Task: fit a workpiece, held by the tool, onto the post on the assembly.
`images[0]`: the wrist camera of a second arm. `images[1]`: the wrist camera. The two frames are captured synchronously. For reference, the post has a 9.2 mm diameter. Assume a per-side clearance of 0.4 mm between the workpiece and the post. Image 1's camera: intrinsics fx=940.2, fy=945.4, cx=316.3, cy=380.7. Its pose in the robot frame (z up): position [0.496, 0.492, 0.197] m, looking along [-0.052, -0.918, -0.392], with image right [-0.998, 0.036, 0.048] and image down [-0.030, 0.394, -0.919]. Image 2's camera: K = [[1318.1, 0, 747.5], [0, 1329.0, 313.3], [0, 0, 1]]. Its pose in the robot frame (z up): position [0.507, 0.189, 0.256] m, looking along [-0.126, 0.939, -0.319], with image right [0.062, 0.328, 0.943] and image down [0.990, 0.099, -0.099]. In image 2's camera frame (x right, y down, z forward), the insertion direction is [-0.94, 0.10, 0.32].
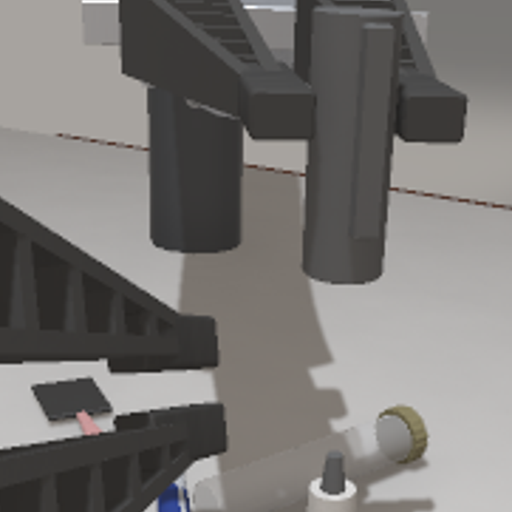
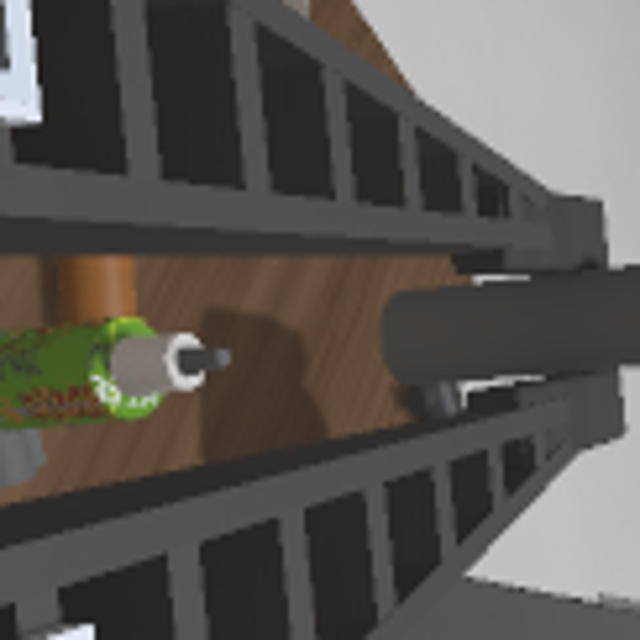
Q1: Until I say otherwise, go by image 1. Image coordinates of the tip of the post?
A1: [335, 454]
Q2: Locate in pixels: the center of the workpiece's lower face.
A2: [342, 271]
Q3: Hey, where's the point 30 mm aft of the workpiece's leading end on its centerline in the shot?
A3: [354, 79]
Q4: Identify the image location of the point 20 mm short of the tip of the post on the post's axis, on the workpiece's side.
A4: [341, 347]
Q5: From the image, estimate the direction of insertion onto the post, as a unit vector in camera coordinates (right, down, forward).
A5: [-0.05, 0.92, 0.39]
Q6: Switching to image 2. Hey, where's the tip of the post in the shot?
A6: [223, 357]
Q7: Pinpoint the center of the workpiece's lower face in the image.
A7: [404, 339]
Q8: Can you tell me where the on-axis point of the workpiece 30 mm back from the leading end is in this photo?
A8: [606, 318]
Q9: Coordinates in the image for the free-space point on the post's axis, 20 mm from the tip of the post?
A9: [338, 344]
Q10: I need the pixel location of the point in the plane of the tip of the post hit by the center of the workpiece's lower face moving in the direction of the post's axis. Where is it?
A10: [213, 360]
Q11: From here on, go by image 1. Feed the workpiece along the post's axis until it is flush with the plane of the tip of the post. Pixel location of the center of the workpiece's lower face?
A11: [331, 449]
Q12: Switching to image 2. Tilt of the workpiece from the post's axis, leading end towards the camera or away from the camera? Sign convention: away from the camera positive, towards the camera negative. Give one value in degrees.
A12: -3
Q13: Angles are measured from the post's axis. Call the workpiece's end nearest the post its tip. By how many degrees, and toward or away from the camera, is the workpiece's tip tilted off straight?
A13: 3 degrees, toward the camera.
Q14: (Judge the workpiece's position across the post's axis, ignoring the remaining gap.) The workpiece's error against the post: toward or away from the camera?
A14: Toward
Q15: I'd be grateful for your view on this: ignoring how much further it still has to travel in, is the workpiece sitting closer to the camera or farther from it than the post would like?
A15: closer
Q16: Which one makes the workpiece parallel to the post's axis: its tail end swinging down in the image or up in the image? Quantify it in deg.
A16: 0 degrees
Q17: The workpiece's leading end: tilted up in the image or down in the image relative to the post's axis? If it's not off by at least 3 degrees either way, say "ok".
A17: ok
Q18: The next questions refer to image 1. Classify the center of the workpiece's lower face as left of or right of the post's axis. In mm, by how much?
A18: left, 0.7 mm
